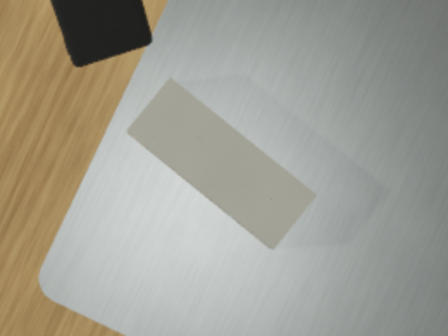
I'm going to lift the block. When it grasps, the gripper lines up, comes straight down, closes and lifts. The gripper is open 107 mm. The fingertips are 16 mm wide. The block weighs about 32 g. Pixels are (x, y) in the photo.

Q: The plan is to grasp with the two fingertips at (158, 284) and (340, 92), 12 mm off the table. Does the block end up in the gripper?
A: Yes.
